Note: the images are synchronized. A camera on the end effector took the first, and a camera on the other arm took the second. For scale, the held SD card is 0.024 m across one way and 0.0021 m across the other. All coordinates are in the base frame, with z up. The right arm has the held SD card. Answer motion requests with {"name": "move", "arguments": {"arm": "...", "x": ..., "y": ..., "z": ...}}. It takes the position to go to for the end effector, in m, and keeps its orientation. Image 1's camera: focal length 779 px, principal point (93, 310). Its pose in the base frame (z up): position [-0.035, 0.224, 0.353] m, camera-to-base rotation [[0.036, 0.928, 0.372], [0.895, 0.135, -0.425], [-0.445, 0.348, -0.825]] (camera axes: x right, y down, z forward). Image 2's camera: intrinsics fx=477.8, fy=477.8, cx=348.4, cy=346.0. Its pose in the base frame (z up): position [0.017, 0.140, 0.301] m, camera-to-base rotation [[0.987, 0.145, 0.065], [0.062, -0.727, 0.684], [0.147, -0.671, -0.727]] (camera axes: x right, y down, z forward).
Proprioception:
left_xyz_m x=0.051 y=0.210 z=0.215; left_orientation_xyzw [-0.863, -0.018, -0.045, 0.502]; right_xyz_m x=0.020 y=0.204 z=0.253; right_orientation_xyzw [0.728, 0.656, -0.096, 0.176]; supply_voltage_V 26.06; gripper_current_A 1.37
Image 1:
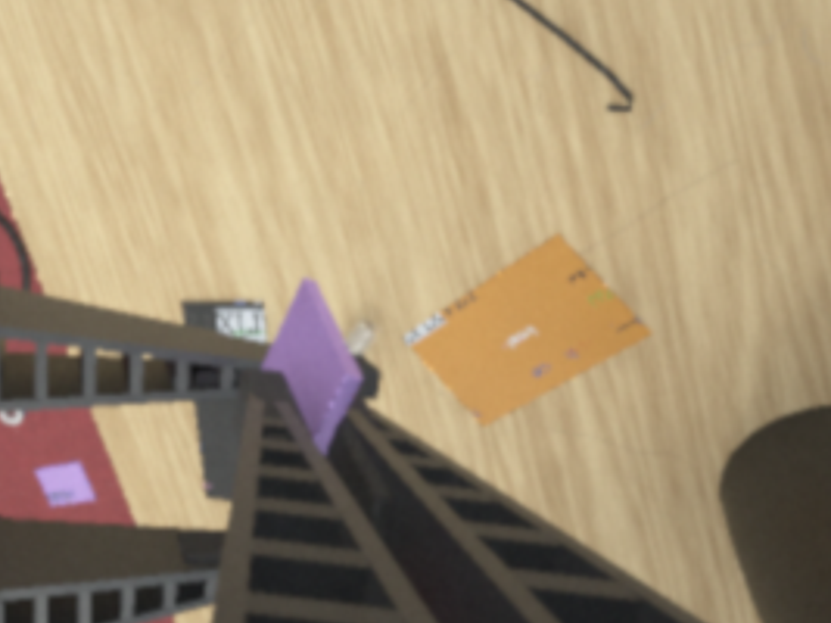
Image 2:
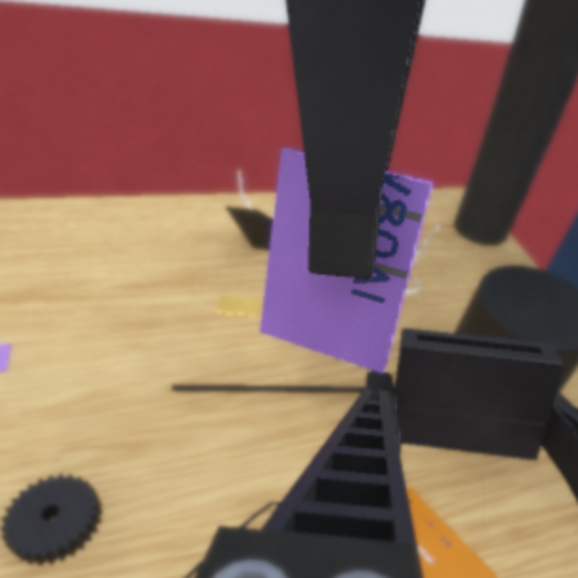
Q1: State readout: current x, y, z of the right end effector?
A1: x=0.020 y=0.204 z=0.253
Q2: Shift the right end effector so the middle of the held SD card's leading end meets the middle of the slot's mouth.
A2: {"name": "move", "arguments": {"arm": "right", "x": 0.052, "y": 0.215, "z": 0.250}}
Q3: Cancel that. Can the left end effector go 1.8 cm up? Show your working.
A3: Now at x=0.051 y=0.210 z=0.215
Move by x=0.000 y=0.000 z=0.018
x: 0.051 + 0.000 = 0.051
y: 0.210 + 0.000 = 0.210
z: 0.215 + 0.018 = 0.233
Answer: {"name": "move", "arguments": {"arm": "left", "x": 0.051, "y": 0.210, "z": 0.233}}
